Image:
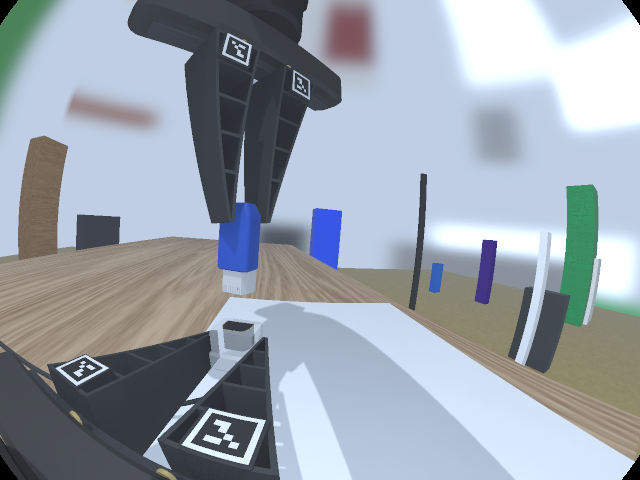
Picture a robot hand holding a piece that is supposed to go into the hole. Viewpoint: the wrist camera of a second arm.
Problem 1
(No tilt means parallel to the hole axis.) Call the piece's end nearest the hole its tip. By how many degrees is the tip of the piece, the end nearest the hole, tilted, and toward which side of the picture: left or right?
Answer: 2° to the left

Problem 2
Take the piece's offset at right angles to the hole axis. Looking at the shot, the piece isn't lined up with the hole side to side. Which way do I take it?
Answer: Left
